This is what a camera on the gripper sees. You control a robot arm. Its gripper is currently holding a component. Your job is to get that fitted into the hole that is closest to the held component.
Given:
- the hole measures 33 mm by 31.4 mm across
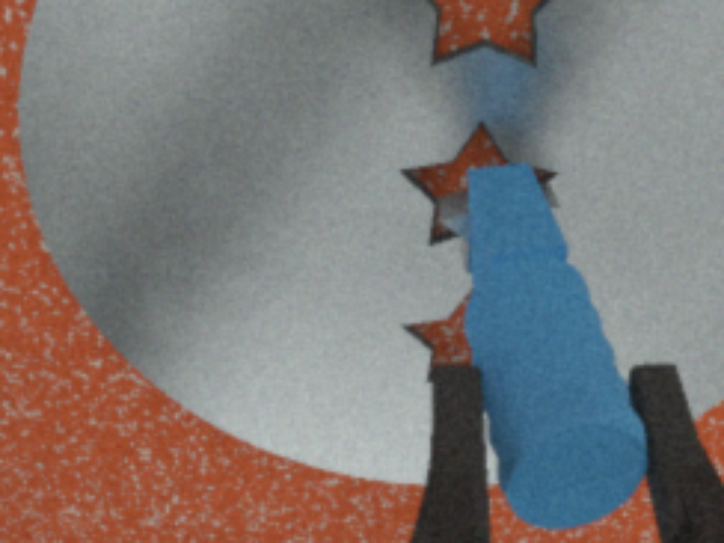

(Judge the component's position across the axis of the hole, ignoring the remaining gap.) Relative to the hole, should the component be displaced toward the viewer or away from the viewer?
Toward the viewer
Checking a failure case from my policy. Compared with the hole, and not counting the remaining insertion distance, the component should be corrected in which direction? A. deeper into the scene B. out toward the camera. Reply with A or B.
B
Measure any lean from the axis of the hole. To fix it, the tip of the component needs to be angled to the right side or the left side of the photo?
It needs to be angled to the right side.
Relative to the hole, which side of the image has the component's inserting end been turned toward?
Left
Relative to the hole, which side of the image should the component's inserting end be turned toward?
Right
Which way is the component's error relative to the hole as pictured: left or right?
Right
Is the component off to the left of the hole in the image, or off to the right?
It's off to the right.
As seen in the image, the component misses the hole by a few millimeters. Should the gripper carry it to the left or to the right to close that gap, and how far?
To the left, 3.2 mm
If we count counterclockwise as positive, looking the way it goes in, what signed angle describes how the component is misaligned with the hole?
4°
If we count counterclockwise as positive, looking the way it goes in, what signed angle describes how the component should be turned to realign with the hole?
-4°
